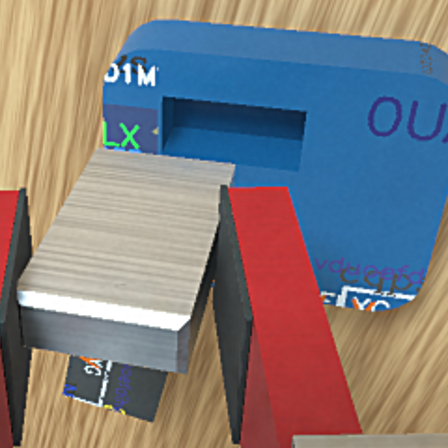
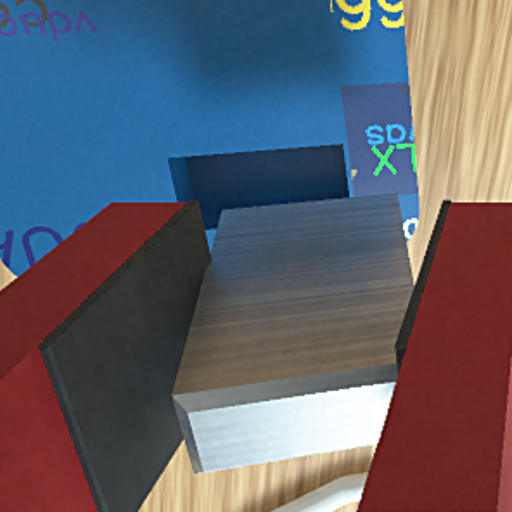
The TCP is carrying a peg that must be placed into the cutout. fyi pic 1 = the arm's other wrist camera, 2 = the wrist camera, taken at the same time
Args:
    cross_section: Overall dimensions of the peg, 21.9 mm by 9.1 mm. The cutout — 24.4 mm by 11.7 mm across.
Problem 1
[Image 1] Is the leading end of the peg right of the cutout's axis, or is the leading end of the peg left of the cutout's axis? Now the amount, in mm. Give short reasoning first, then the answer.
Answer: Tip at (165, 177), cutout at (231, 134)
Gap along the axis ≈ 16.6 mm
Pushed straight in, it lands at (185, 127)
Its miss has a component of 44.9 px left
Scale that way ≈ 5.79 px/mm
Offset = 44.9 / 5.79 = 7.8 mm
Answer: 7.8 mm left

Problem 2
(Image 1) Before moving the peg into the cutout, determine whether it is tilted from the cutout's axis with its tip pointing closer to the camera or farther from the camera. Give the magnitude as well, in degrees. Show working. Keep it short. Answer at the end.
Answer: If it were straight, the peg would be seen about 34° from end-on
It's seen about 32° from end-on
Its tail end leans 34 - 32 = 2° closer to the camera, so its tip points farther from the camera
Answer: 2° farther
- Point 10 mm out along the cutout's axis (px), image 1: (221, 164)
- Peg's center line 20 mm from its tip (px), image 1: (136, 247)
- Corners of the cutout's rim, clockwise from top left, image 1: (162, 96), (306, 111), (298, 171), (161, 155)
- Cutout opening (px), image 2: (263, 187)
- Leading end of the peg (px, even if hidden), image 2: (316, 228)
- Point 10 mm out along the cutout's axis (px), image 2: (258, 213)
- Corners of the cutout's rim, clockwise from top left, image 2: (167, 158), (343, 143), (352, 215), (184, 232)
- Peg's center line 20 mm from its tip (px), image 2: (314, 307)
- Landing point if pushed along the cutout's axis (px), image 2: (318, 184)
